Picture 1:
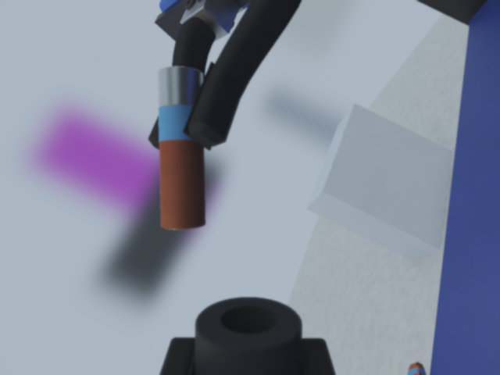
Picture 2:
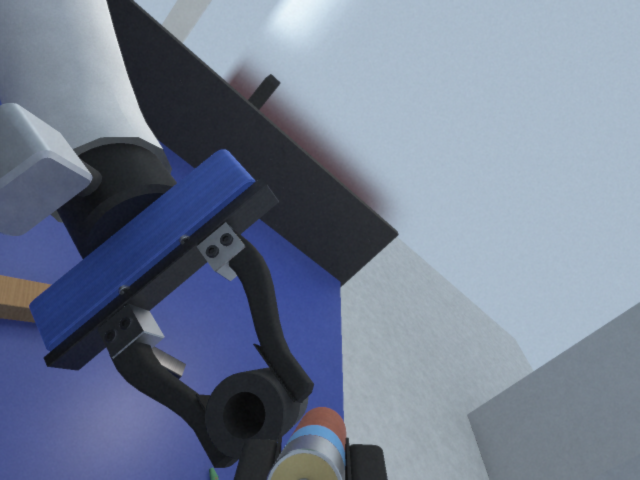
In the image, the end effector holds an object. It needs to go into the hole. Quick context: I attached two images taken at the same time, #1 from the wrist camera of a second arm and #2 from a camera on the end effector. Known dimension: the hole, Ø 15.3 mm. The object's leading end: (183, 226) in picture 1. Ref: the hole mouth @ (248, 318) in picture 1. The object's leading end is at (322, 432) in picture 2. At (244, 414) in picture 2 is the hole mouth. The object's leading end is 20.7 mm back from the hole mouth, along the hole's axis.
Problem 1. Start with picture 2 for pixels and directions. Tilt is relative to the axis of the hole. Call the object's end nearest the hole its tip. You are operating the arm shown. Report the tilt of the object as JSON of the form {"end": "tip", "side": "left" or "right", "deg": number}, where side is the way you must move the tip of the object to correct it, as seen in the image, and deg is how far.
{"end": "tip", "side": "right", "deg": 3}
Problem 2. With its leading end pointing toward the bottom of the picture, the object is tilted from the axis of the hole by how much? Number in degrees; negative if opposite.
-1
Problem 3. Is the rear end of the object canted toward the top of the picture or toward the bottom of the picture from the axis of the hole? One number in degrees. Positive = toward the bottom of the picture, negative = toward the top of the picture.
1
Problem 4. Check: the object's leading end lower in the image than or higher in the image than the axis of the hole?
Lower
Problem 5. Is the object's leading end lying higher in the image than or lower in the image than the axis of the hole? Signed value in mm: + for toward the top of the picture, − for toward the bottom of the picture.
-1
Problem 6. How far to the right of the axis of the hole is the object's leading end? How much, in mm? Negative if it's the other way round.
30
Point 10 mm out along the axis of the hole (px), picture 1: (249, 282)
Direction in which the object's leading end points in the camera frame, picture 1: [0.02, 1.00, 0.02]
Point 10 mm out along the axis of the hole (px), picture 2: (234, 419)
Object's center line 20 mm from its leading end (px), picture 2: (316, 450)
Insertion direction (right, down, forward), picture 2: [0.11, 0.27, 0.96]
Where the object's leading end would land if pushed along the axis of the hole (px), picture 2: (329, 421)
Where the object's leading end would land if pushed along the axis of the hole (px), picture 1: (183, 287)
